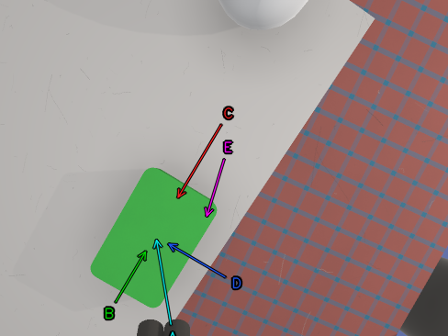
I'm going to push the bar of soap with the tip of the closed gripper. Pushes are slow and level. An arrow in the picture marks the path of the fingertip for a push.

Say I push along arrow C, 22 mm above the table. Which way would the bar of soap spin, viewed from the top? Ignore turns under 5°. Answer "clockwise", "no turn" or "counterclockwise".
no turn
